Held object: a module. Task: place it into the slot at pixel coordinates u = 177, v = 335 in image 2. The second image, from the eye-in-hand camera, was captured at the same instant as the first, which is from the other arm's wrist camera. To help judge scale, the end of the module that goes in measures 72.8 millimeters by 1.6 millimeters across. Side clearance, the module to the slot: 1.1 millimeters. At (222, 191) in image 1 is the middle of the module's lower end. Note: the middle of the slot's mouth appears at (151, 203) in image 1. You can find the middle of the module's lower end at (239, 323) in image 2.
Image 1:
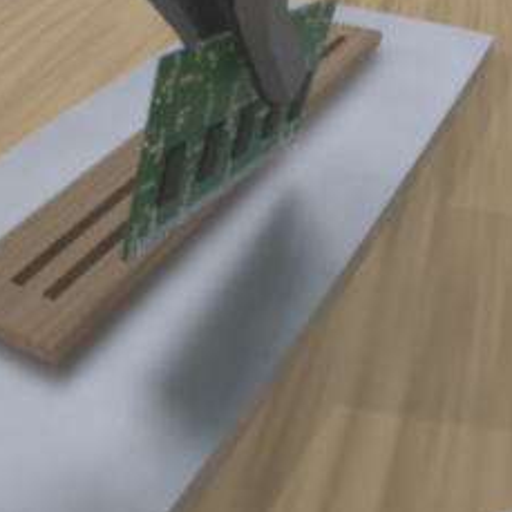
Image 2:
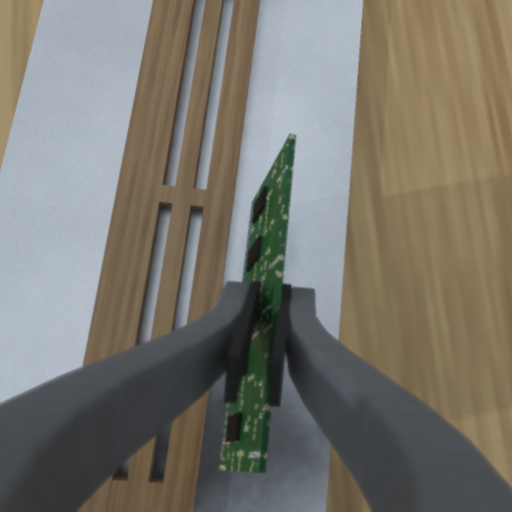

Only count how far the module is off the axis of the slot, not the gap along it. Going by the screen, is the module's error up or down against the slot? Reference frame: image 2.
The error is up on the screen.
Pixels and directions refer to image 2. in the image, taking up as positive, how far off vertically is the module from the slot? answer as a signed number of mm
+2.9 mm
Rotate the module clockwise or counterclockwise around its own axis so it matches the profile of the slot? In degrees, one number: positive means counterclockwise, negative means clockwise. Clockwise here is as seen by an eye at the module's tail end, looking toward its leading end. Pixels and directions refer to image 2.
1
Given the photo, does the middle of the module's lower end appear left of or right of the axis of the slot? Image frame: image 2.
right
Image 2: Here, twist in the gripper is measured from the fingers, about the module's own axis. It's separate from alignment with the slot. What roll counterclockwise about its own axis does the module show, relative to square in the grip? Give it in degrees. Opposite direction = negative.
1
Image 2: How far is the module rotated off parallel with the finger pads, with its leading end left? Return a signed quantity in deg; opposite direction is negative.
15
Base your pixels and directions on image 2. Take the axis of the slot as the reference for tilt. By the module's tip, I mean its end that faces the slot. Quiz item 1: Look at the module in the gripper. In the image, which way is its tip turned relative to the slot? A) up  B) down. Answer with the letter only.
B
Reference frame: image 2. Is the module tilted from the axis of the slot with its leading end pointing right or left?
left
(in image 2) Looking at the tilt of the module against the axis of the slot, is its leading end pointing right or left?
left
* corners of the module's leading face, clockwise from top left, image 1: (125, 257), (286, 142), (291, 145), (132, 261)
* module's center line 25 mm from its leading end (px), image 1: (249, 90)
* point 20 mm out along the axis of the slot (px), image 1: (143, 127)
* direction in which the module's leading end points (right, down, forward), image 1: [-0.22, 0.80, 0.57]
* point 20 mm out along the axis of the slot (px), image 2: (167, 329)
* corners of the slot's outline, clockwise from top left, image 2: (190, 205), (203, 206), (163, 483), (148, 482)
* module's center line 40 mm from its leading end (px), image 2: (278, 282)
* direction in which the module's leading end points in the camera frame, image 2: [-0.34, 0.37, 0.86]
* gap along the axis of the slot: 5.8 mm
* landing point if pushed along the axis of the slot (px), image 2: (240, 325)
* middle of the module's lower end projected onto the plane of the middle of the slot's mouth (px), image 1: (223, 213)
